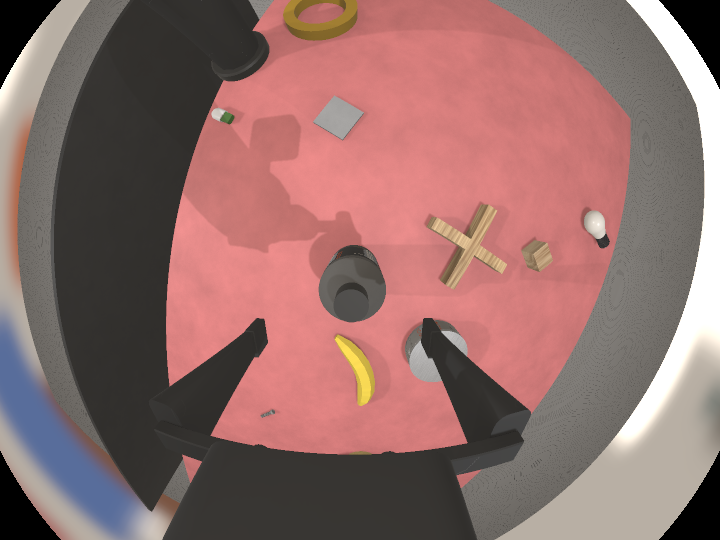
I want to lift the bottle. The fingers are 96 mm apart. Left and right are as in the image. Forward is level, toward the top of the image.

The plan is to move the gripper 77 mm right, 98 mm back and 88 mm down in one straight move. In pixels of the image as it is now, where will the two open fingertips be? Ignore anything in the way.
(376, 376) and (460, 369)

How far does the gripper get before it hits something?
All the way

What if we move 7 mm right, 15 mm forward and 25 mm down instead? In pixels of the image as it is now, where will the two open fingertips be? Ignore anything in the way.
(285, 295) and (424, 294)

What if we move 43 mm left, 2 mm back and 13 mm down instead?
(219, 320) and (351, 325)

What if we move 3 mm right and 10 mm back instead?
(272, 344) and (424, 344)

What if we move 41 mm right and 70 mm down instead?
(339, 296) and (447, 294)

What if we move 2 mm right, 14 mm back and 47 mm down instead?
(290, 320) and (409, 319)

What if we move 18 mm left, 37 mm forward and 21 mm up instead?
(215, 282) and (400, 281)

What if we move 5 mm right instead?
(273, 331) and (429, 330)

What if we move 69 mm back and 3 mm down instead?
(283, 407) and (410, 408)
